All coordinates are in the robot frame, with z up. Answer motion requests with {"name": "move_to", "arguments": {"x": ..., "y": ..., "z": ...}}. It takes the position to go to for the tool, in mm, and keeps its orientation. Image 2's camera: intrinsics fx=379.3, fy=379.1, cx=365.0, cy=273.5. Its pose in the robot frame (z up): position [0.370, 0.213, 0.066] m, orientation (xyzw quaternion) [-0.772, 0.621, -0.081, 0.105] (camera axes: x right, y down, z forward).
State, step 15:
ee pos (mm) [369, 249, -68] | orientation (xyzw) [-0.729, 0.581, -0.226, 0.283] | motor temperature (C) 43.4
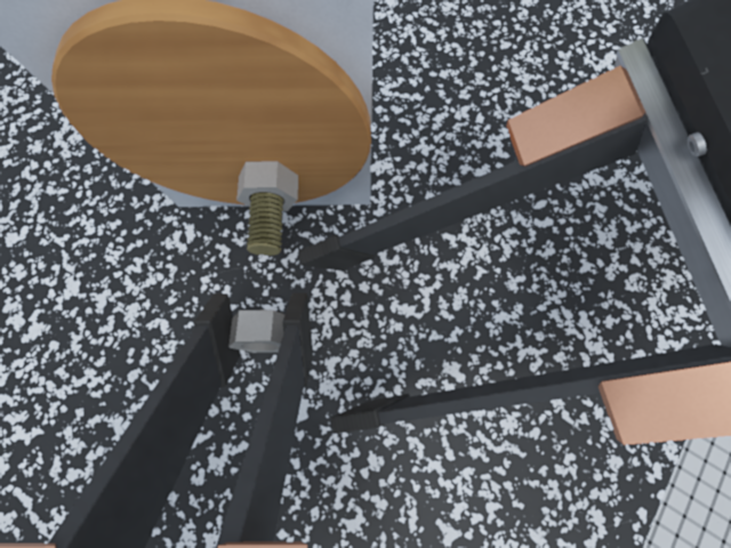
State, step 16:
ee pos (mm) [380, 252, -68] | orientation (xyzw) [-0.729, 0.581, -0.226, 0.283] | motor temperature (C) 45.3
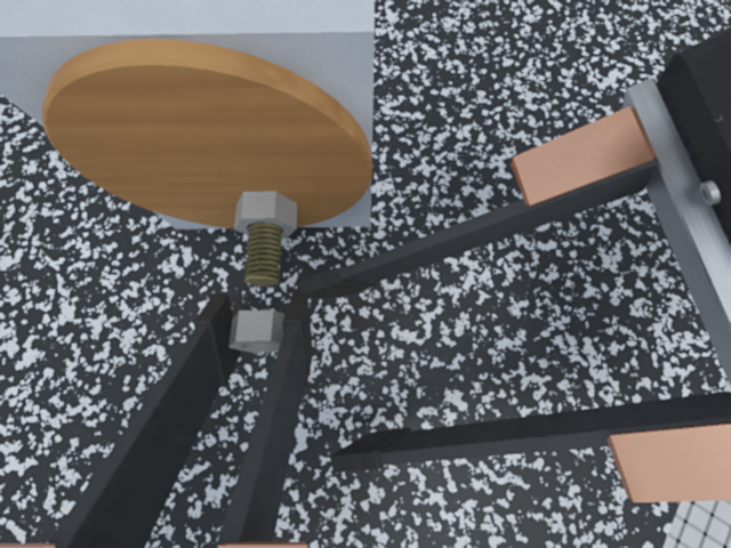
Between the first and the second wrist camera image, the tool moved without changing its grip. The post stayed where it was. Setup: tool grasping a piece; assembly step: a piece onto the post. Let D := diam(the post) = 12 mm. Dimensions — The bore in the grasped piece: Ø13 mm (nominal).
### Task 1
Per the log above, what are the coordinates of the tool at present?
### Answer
[380, 252, -68]
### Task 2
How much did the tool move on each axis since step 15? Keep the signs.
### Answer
[11, 3, 0]
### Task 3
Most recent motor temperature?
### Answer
45.3 C
